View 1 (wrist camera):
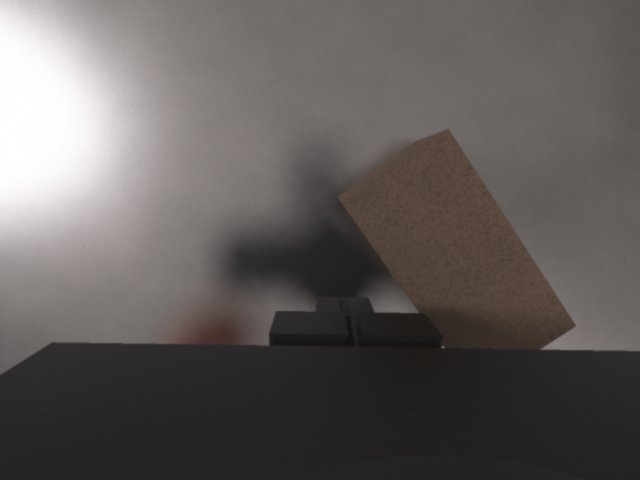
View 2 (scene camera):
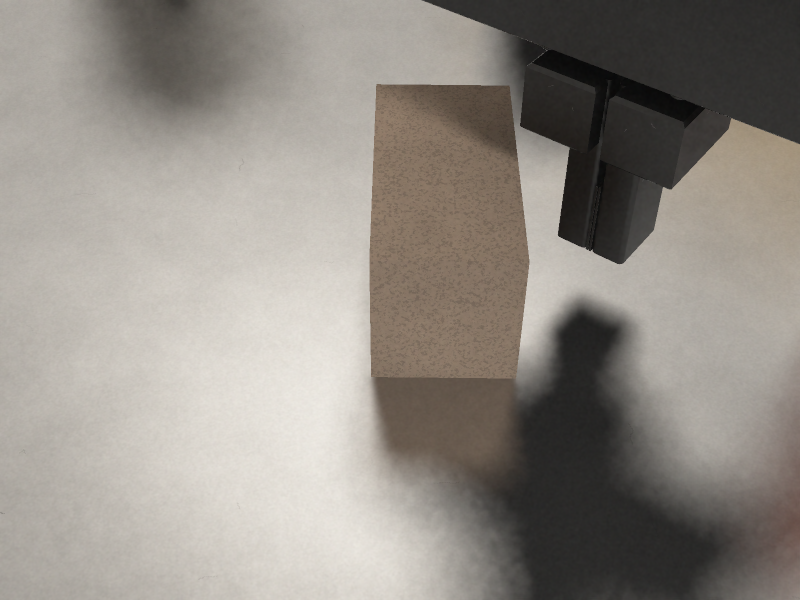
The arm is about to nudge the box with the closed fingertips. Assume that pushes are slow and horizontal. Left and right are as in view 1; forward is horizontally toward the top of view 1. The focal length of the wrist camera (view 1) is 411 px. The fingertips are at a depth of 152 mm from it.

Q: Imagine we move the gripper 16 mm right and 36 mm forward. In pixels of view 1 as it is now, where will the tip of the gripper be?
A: (386, 226)

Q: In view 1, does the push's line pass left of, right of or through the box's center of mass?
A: Left of it

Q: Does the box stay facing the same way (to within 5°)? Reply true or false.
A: false

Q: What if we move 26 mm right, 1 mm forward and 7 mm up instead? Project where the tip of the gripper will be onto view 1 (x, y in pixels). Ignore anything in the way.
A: (417, 326)
